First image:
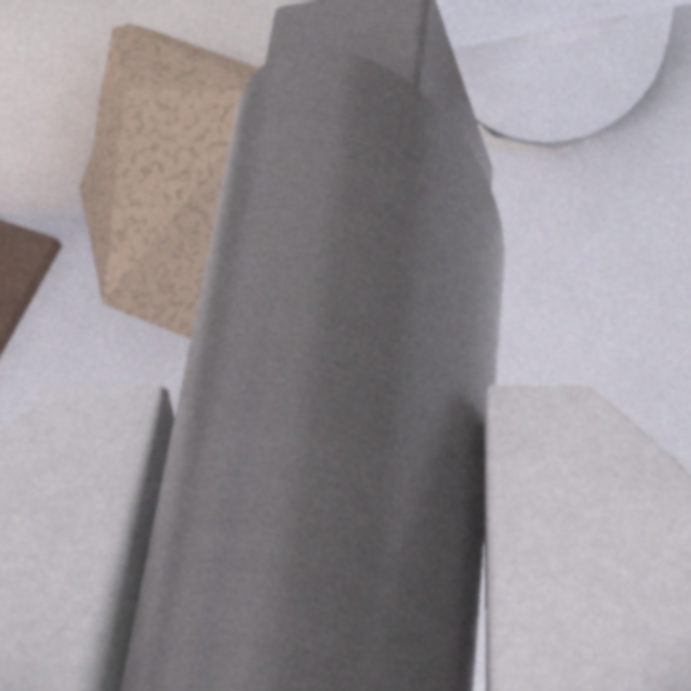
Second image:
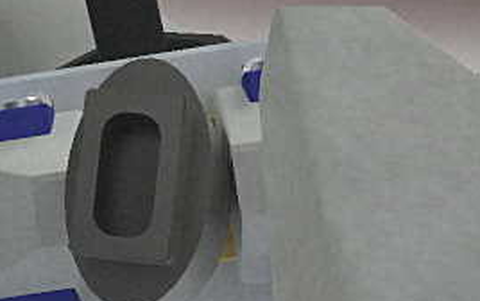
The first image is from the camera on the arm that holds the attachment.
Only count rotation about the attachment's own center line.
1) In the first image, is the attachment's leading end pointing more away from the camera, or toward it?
Away
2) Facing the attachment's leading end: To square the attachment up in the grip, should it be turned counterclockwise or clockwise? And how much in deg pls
Counterclockwise, 15°
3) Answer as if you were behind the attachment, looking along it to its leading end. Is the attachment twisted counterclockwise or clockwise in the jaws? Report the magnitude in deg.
Counterclockwise, 15°
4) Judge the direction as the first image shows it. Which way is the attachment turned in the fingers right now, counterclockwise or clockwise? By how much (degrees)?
Counterclockwise, 15°
